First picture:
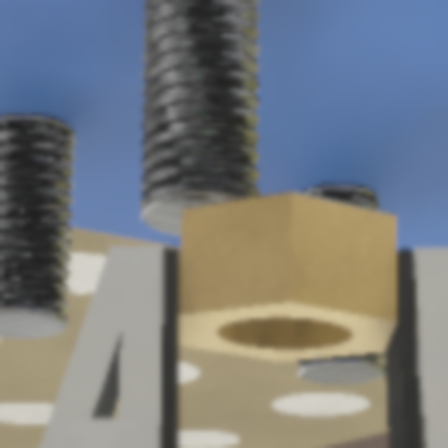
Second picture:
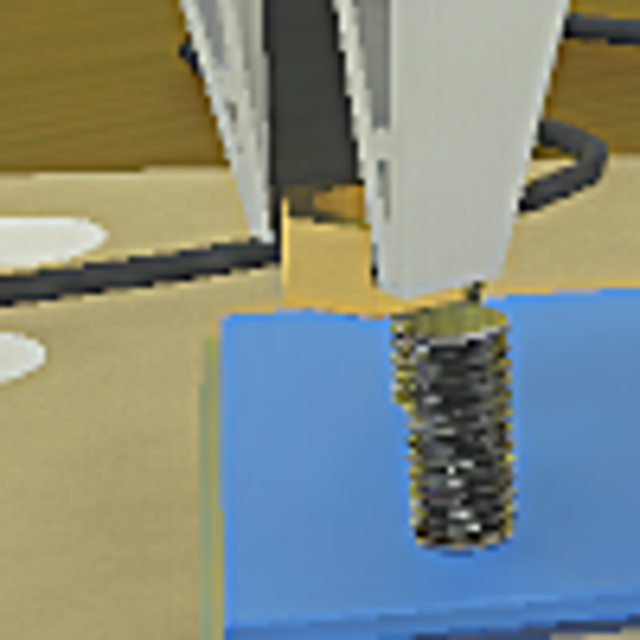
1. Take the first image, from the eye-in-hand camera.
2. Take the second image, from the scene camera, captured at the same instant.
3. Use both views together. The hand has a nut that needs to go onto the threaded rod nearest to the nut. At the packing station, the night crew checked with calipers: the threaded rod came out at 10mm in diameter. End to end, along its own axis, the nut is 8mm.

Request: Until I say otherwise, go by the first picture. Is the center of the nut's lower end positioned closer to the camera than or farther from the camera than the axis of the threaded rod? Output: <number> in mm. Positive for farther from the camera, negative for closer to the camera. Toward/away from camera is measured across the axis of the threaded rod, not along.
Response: -4.4
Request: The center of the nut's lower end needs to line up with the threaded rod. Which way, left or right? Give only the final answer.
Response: left
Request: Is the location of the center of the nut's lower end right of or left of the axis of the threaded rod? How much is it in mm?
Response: 6.8 mm right
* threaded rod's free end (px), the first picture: (200, 218)
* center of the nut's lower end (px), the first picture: (286, 227)
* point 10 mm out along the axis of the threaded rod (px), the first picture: (199, 338)
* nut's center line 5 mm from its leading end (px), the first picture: (285, 289)
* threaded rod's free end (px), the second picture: (455, 319)
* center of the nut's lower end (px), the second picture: (372, 289)
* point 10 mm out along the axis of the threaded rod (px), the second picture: (451, 216)
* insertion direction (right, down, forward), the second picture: [-0.01, 0.98, 0.22]
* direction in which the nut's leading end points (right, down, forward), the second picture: [-0.05, 0.97, 0.22]
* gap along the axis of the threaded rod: 2.4 mm
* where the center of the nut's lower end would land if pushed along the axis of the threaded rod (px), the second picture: (373, 313)
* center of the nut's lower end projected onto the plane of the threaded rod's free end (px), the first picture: (286, 199)
